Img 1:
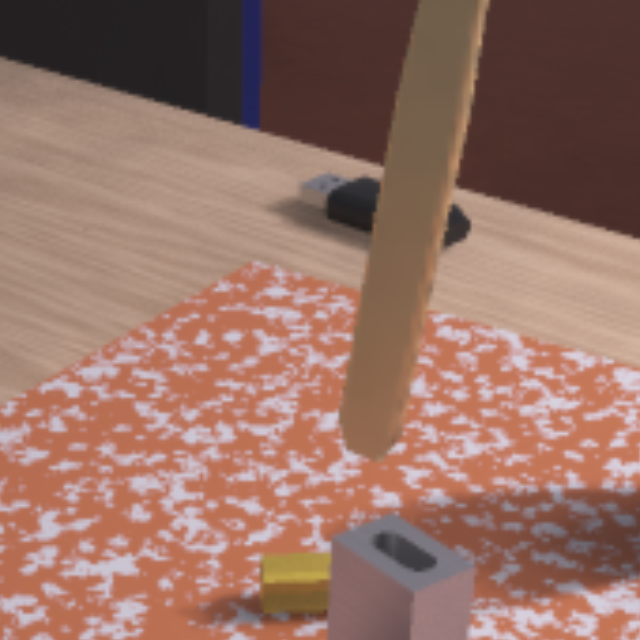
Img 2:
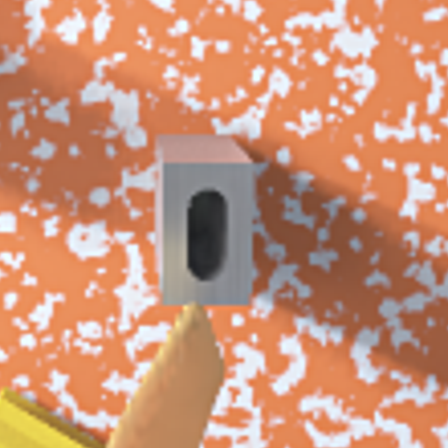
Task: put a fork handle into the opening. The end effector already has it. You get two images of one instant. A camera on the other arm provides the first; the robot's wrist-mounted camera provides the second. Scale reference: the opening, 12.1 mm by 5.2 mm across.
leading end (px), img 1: (364, 454)
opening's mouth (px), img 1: (403, 551)
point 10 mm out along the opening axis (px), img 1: (408, 488)
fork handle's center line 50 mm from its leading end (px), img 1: (440, 67)
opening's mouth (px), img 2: (207, 235)
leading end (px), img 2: (207, 335)
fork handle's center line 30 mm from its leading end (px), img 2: (173, 411)
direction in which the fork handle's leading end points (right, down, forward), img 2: [0.18, -0.17, 0.97]
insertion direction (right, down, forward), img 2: [0.01, -0.19, 0.98]
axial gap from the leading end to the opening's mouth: 11 mm
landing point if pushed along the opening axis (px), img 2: (201, 314)
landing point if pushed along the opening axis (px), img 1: (360, 520)
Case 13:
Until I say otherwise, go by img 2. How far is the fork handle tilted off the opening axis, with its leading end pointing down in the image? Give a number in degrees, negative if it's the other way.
0
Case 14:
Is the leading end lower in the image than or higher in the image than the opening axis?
lower
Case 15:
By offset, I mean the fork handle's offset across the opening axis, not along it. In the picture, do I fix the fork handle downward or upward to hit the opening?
Fix it upward in the picture.
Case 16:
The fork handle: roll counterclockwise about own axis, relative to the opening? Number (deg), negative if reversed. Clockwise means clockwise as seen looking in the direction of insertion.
20
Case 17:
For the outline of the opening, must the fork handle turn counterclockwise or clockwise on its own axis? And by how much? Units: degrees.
clockwise, 20 deg
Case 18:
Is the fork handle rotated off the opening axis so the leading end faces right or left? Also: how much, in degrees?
right, 10 deg
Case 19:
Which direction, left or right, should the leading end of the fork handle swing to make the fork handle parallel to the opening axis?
left
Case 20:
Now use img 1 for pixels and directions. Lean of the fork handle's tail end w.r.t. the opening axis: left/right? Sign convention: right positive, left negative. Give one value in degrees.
8
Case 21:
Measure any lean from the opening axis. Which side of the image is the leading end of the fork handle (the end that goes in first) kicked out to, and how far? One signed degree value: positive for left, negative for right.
8°
